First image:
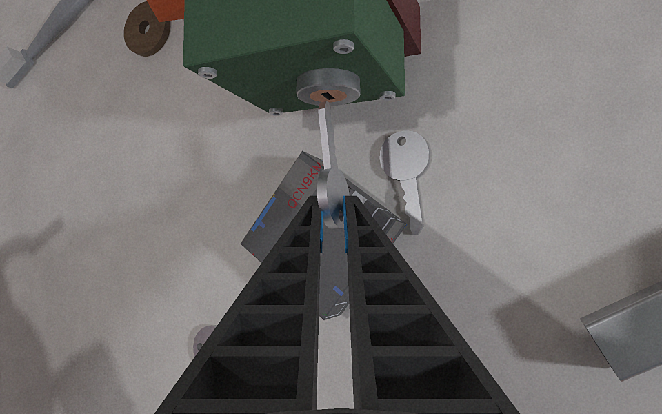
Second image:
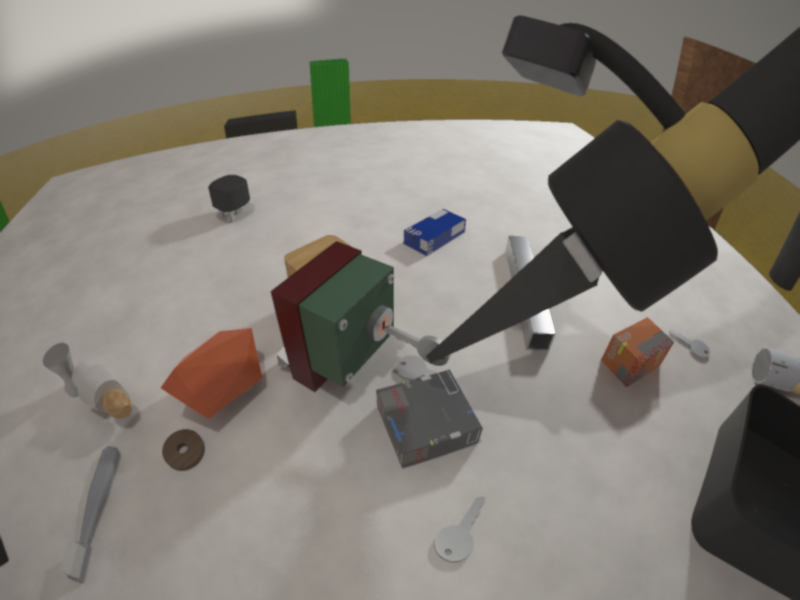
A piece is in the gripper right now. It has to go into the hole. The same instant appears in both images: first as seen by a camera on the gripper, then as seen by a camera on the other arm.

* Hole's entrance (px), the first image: (328, 96)
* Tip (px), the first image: (324, 102)
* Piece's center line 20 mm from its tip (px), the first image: (330, 158)
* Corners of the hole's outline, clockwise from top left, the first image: (320, 93), (327, 92), (336, 98), (328, 99)
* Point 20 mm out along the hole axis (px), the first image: (328, 152)
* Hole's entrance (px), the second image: (383, 325)
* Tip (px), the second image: (384, 328)
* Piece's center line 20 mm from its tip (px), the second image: (413, 341)
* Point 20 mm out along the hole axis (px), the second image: (410, 337)
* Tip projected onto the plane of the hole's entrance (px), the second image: (382, 327)
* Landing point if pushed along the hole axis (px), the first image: (324, 97)
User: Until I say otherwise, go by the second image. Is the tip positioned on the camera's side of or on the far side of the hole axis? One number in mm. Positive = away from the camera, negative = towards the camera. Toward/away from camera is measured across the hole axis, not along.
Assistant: -0.7
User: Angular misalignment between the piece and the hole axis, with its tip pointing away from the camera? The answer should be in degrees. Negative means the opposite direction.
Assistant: -6
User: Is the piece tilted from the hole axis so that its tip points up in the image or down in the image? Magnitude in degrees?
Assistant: 0°
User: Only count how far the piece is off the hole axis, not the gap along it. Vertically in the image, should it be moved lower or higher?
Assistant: Higher
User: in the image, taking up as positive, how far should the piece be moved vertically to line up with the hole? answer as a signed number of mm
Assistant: +1.6 mm
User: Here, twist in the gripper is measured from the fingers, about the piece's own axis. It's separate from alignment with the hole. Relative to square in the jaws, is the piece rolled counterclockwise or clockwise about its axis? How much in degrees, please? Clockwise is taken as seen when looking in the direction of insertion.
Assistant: 23° counterclockwise
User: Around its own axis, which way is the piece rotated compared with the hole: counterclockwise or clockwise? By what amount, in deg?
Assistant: 0°
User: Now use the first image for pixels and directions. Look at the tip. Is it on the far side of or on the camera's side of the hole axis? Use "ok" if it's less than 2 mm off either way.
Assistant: ok
